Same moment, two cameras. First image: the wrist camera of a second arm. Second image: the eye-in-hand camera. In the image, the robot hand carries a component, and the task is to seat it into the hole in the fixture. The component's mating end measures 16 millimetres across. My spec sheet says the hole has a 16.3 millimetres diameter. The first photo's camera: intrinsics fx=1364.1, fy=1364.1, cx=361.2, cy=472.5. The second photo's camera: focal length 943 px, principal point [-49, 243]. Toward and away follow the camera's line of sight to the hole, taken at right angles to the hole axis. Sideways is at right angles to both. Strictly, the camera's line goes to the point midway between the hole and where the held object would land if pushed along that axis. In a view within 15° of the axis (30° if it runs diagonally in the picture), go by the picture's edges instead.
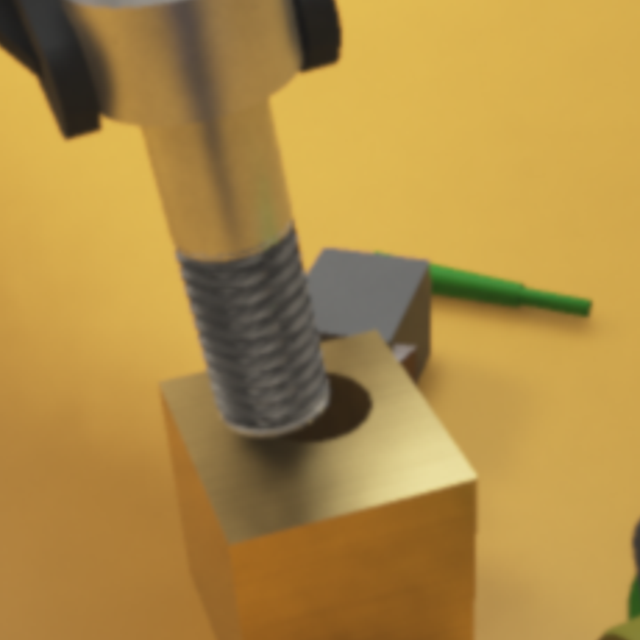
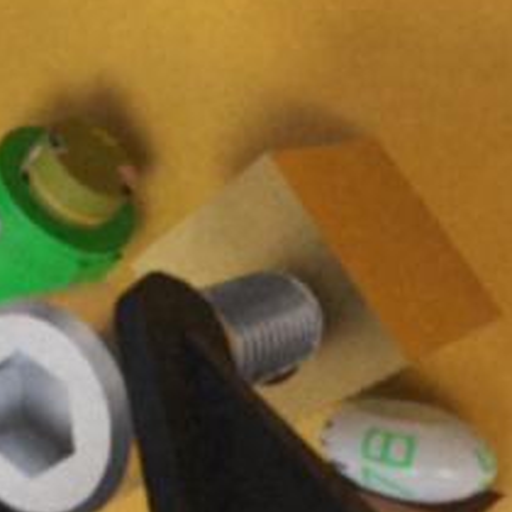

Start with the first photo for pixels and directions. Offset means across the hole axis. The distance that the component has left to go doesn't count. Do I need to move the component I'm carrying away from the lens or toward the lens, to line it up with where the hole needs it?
I need to move it away from the lens.
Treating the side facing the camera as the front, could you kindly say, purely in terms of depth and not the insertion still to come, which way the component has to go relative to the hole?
Toward the back
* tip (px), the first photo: [274, 403]
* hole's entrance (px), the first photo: [314, 406]
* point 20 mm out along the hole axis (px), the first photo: [305, 283]
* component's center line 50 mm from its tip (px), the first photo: [191, 56]
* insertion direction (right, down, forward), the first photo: [0.04, 0.77, 0.64]
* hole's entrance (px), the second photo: [257, 336]
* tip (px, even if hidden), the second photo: [273, 319]
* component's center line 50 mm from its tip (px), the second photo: [90, 389]
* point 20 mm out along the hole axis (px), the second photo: [184, 363]
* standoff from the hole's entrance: 0.003 m
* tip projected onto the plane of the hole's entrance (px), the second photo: [282, 316]
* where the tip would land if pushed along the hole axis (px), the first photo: [276, 418]
